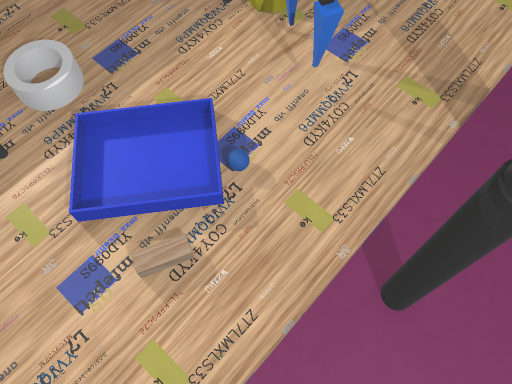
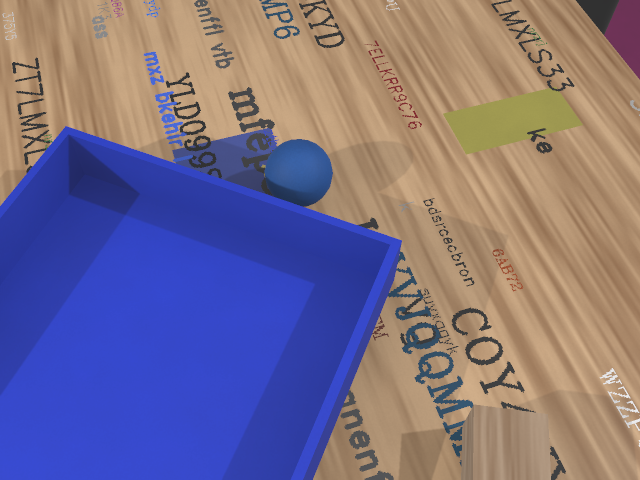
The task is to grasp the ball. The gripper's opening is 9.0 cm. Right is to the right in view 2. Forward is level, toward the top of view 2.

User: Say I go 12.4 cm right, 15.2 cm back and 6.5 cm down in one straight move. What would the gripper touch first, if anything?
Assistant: The table
